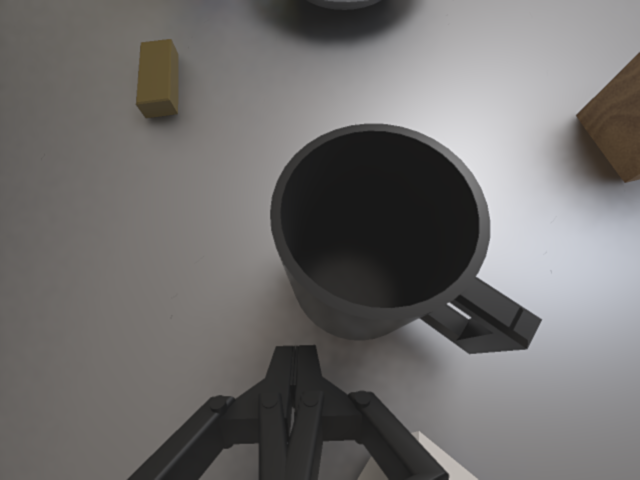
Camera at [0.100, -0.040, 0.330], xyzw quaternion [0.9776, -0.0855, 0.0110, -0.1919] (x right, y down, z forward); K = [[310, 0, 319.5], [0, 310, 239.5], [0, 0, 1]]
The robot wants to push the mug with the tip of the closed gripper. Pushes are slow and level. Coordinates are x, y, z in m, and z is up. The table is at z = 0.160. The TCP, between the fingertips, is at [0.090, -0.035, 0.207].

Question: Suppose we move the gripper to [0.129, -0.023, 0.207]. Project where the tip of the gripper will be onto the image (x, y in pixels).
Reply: [388, 307]

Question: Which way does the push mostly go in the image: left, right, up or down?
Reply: right

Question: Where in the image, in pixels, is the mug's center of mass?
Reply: [374, 260]

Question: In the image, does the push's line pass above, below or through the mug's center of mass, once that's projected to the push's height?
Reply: Below it

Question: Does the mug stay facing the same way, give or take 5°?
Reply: No
